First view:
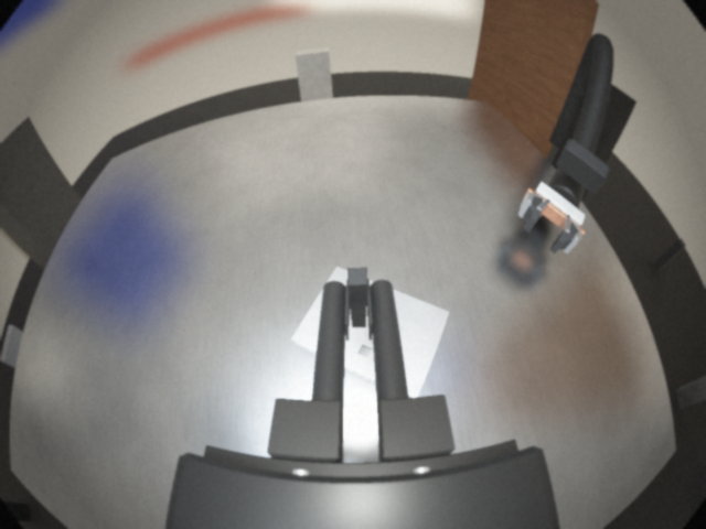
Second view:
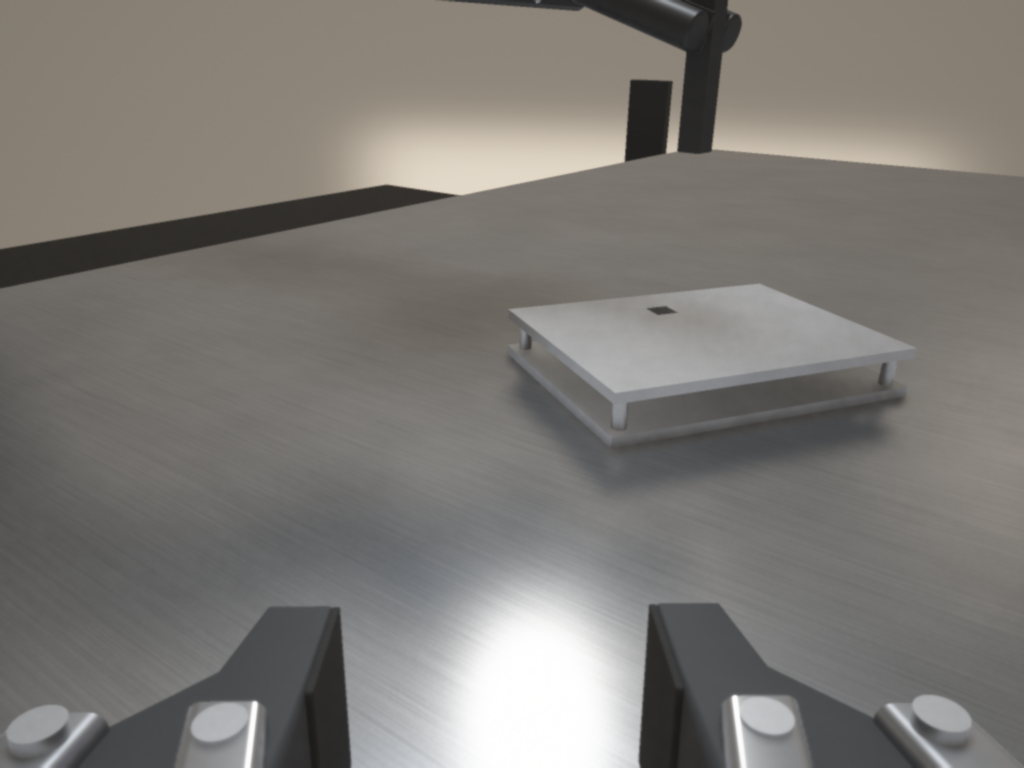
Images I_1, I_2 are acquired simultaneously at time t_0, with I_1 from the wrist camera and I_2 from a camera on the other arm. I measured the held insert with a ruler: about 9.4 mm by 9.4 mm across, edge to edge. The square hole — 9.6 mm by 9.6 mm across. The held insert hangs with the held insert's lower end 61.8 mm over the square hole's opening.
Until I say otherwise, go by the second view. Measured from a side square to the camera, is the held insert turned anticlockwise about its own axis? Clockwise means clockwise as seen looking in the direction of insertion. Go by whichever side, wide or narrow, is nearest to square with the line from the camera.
no
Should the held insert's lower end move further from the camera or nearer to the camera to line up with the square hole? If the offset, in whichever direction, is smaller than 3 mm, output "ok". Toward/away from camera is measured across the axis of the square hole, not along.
ok
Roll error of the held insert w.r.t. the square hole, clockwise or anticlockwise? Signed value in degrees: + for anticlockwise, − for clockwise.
27
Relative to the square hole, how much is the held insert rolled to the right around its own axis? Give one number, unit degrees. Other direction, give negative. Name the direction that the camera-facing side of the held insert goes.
27
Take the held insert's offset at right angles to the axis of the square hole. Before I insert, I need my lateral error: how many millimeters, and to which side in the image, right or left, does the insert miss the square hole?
6.2 mm, right
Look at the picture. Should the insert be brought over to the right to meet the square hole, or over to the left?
left
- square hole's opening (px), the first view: [364, 351]
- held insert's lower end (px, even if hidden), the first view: [358, 321]
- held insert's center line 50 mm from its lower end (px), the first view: [357, 285]
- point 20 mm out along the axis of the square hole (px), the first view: [365, 344]
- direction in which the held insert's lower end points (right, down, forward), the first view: [0.03, 0.55, 0.83]
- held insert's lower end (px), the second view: [694, 152]
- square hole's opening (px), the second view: [661, 310]
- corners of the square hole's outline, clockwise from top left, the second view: [645, 308], [665, 305], [678, 312], [657, 314]
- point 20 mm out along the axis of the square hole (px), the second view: [666, 261]
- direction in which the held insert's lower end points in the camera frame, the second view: [-0.02, 0.92, 0.39]
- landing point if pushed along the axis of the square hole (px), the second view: [677, 310]
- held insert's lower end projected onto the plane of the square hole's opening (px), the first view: [359, 346]
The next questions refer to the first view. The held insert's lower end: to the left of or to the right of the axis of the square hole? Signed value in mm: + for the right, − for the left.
-4.9
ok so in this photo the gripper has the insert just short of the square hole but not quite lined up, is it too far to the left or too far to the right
too far to the left
